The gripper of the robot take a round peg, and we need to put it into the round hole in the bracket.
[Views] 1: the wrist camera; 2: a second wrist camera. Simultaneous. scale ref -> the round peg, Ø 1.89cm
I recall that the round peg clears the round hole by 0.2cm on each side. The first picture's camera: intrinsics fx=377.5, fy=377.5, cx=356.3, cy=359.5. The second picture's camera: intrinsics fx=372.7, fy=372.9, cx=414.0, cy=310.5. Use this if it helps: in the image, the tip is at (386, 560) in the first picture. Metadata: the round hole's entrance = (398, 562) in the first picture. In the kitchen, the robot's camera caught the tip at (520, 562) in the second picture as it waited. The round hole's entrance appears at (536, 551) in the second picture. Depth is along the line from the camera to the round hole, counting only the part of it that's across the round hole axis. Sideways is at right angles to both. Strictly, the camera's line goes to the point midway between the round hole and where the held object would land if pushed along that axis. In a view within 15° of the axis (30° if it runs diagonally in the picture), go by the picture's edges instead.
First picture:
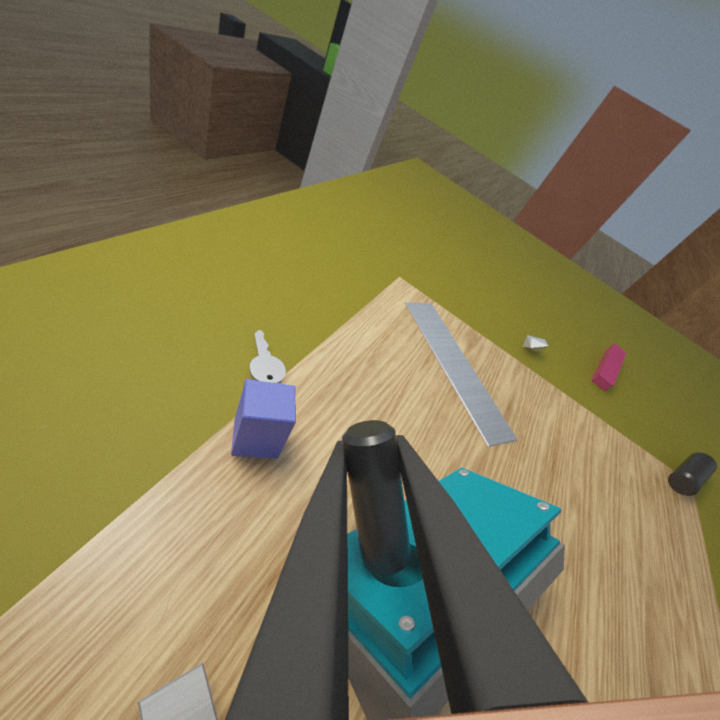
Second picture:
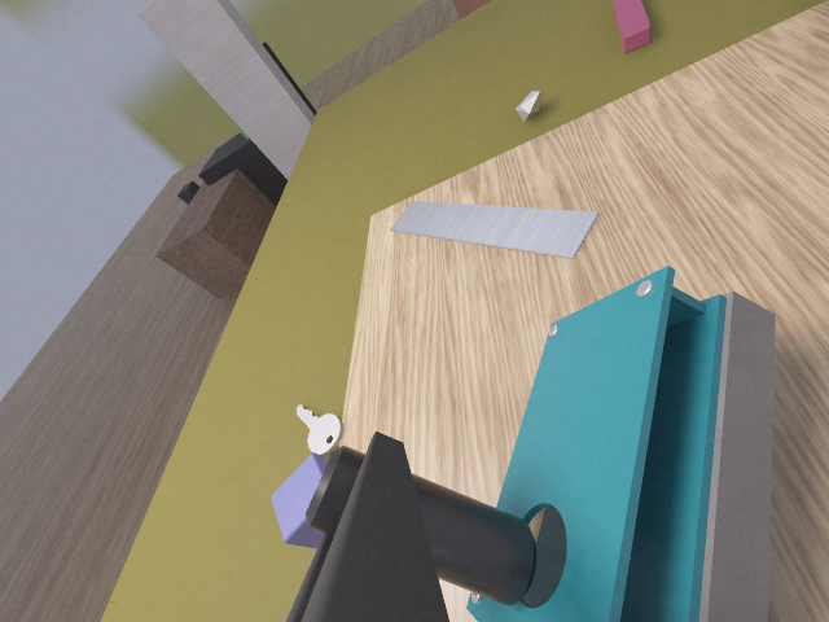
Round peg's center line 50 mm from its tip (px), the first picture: (369, 437)
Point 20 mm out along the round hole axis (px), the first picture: (395, 516)
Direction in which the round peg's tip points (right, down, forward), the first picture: [0.14, 0.97, 0.21]
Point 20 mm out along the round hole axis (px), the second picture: (465, 517)
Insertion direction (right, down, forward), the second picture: [0.89, 0.46, 0.07]
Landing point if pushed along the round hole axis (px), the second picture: (527, 565)
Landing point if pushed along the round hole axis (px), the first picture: (387, 564)
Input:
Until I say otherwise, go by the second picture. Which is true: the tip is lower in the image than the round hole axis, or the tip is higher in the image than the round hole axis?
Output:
Lower
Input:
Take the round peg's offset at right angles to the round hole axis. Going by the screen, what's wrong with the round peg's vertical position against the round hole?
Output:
It's low
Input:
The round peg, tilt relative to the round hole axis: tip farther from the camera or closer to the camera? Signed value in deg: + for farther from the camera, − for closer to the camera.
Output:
-2
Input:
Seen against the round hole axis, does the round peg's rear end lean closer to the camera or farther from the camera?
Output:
Farther
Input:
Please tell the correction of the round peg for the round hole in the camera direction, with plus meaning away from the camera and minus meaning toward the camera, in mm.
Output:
-2 mm
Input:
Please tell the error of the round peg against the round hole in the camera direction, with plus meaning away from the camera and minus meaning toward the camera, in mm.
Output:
+2 mm
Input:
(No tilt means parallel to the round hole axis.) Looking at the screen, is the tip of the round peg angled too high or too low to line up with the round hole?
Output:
Too high
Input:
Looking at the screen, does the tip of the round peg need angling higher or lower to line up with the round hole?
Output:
Lower
